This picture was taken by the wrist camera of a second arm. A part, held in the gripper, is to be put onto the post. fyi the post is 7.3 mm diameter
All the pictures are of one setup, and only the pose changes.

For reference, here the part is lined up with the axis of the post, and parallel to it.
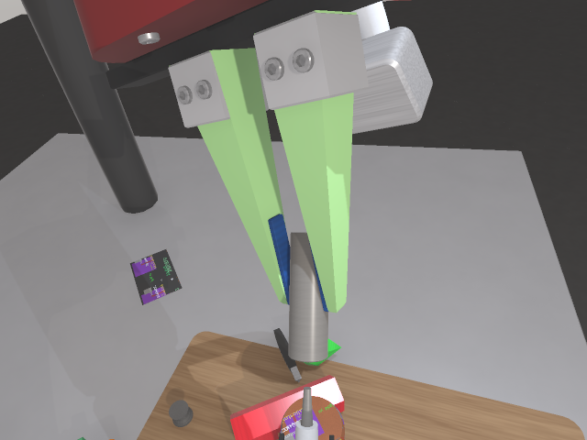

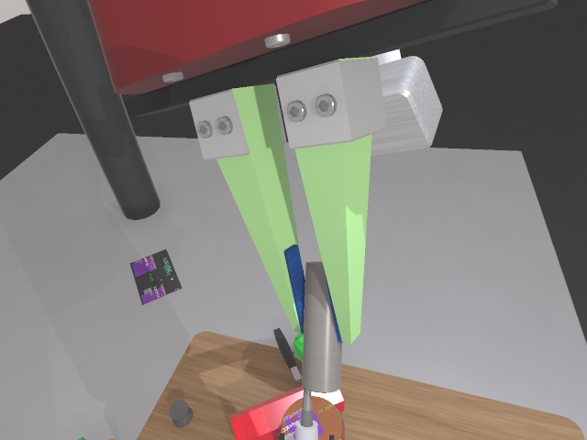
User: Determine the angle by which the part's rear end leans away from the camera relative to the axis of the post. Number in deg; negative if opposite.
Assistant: 2
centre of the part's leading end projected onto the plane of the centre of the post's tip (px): [321, 387]

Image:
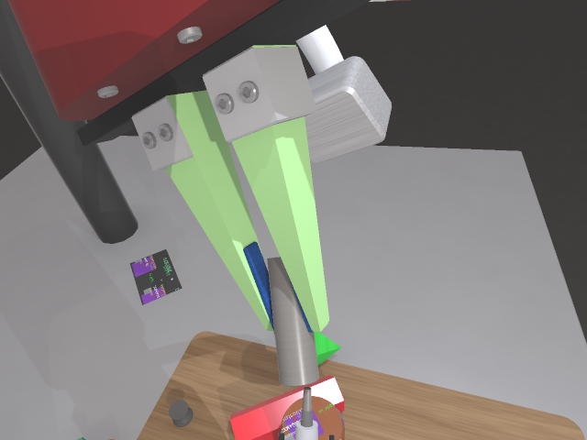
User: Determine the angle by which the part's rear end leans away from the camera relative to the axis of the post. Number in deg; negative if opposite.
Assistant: 5
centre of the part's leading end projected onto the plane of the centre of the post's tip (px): [299, 389]

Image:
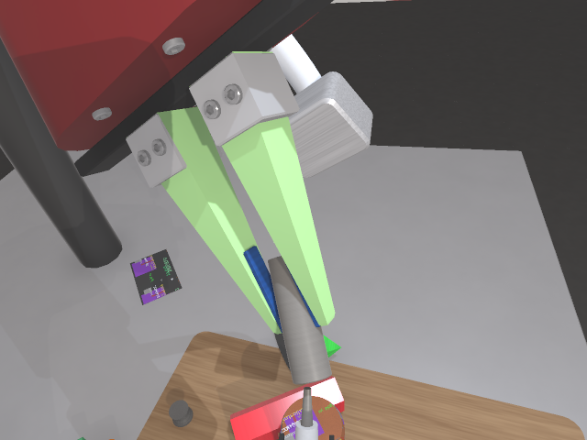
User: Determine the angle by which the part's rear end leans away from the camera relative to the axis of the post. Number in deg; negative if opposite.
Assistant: 11
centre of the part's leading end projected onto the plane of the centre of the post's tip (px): [312, 390]
